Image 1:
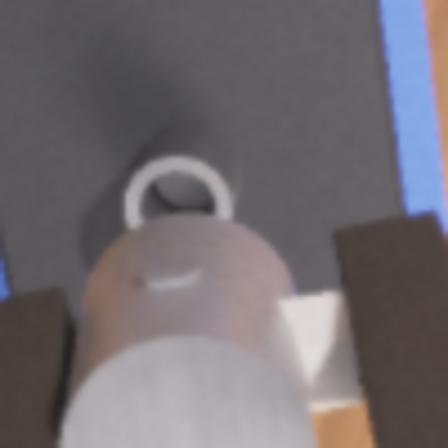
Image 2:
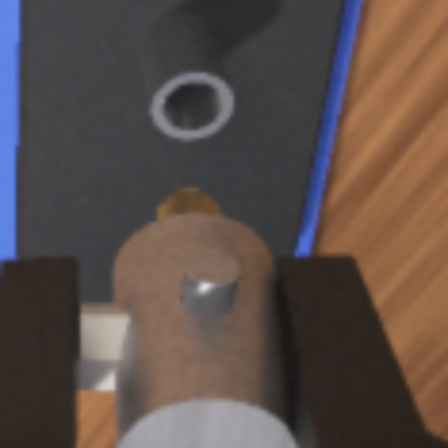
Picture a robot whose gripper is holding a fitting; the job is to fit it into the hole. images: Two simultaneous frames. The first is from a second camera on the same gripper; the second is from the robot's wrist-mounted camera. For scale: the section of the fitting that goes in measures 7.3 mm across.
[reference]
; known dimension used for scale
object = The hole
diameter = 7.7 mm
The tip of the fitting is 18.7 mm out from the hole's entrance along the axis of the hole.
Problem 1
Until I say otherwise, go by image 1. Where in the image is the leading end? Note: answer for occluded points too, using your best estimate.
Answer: [190, 266]
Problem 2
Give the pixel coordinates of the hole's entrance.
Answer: [178, 208]
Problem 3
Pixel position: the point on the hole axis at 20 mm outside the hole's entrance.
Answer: [153, 278]
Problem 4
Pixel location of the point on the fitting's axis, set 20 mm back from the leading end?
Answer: [189, 351]
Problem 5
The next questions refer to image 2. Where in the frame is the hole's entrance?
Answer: [192, 106]
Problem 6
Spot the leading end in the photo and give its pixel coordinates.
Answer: [187, 204]
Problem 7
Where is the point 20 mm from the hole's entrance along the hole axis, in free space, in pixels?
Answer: [216, 210]
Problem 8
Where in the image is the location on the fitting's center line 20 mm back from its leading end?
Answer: [196, 323]
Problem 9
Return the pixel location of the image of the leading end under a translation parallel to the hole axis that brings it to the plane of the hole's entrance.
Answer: [167, 108]
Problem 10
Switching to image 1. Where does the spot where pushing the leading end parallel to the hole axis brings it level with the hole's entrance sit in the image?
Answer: [210, 202]
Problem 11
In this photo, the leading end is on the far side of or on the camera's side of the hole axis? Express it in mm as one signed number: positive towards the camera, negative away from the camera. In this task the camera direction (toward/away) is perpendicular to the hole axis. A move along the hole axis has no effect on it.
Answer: 1.6
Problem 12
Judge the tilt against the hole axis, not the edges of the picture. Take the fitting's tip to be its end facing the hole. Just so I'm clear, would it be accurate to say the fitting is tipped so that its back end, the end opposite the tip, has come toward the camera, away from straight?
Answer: Yes
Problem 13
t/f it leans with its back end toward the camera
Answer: true
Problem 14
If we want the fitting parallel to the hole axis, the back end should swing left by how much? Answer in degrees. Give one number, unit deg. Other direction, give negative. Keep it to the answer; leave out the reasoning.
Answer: 5
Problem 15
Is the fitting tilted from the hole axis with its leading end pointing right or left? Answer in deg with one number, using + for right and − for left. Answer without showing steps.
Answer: -5
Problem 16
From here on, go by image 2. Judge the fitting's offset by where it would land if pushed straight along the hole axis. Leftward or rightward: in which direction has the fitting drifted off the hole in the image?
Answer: Leftward
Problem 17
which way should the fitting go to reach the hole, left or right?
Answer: right
